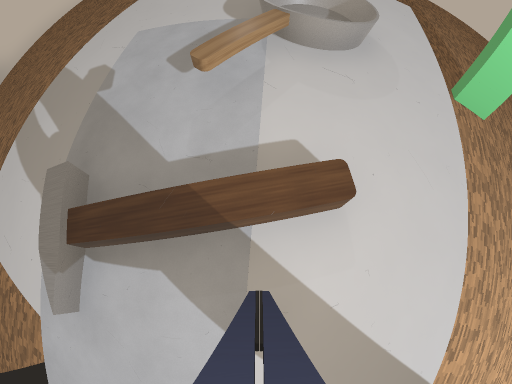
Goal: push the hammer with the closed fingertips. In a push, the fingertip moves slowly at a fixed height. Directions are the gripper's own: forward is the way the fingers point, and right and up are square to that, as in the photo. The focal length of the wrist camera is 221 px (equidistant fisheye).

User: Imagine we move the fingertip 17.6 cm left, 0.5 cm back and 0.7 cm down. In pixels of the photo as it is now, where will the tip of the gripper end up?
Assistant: (48, 273)

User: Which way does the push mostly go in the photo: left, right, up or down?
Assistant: left

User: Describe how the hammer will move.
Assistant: It slides, and turns clockwise by about 25° (seen from above).

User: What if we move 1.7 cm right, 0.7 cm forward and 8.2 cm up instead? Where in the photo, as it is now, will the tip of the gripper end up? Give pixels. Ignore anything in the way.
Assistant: (295, 147)

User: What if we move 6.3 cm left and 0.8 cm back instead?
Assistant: (152, 296)

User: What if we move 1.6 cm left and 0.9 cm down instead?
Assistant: (231, 304)
